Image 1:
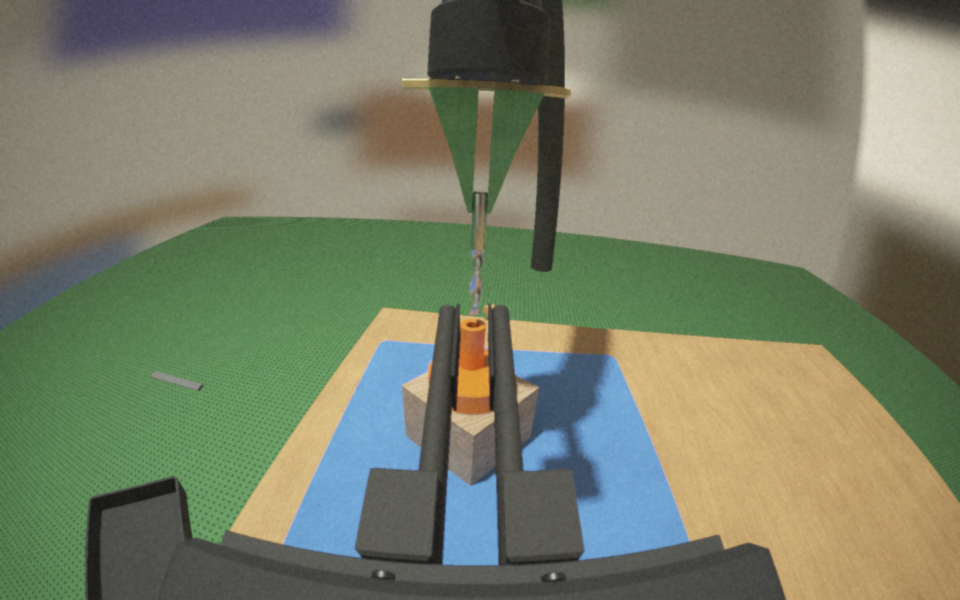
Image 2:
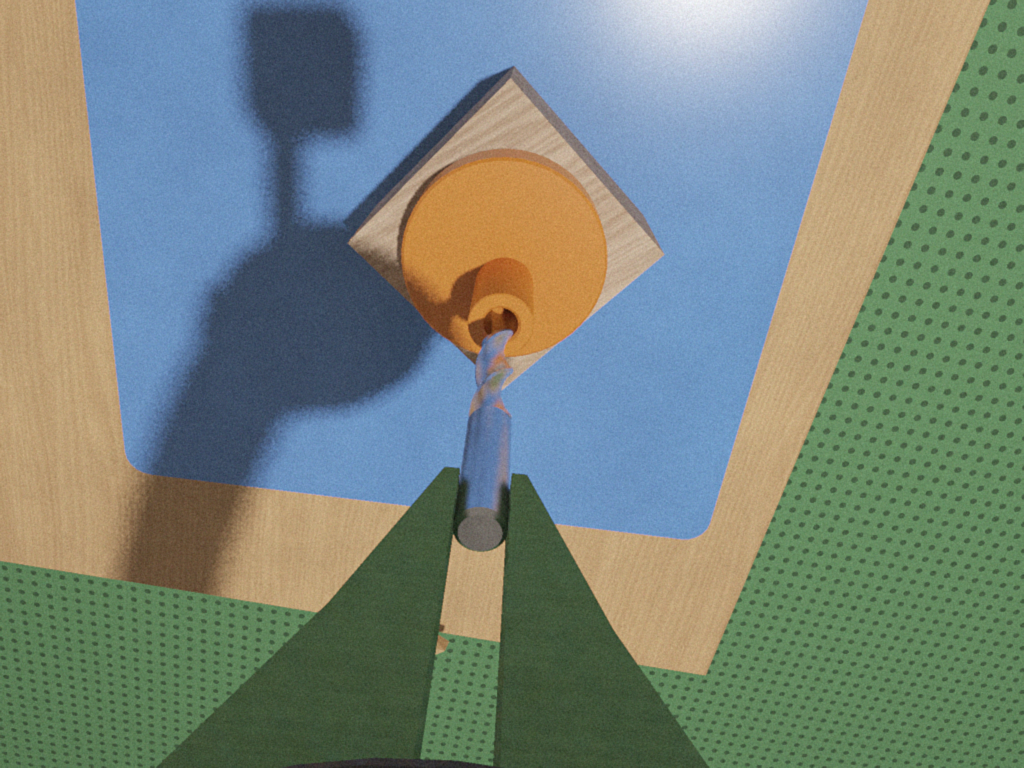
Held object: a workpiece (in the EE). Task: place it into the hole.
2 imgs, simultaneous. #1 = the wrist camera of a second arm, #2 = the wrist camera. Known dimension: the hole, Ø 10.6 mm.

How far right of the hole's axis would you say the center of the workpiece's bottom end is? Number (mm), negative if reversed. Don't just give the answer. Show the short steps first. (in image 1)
Leading end at (474, 313), hole at (473, 324)
Gap along the axis ≈ 8.9 mm
Pushed straight in, it lands at (474, 323)
Its miss has a component of 0.9 px right
Scale that way ≈ 1.31 px/mm
Offset = 0.9 / 1.31 = 0.7 mm
So: 0.7
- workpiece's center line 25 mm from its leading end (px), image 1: (476, 282)
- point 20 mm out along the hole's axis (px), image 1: (474, 300)
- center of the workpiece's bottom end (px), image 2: (497, 338)
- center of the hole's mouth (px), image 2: (500, 325)
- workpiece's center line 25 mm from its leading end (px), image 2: (493, 376)
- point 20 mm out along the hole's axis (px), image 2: (498, 352)
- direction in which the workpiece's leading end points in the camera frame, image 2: [0.02, -0.45, 0.89]
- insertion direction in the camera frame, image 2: [0.03, -0.45, 0.89]
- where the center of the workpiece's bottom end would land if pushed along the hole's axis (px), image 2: (498, 327)
